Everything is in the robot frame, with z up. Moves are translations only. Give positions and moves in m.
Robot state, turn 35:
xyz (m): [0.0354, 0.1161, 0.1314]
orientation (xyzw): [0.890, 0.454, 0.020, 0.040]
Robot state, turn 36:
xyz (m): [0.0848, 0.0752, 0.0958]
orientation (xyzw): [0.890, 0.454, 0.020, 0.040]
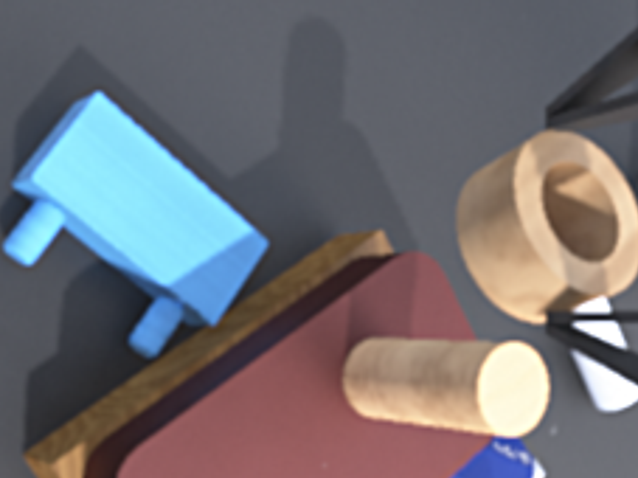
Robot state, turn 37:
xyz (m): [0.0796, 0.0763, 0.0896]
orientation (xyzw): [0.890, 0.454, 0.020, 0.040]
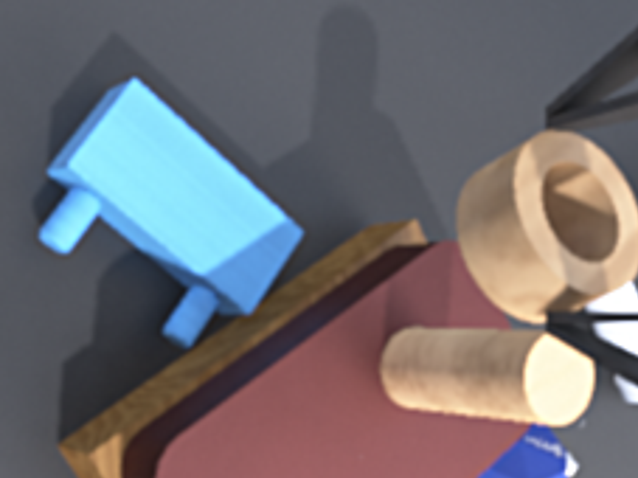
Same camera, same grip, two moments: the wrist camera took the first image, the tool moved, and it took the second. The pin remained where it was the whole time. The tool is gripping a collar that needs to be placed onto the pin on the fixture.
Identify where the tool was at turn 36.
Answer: [0.0848, 0.0752, 0.0958]
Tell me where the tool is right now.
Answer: [0.0796, 0.0763, 0.0896]
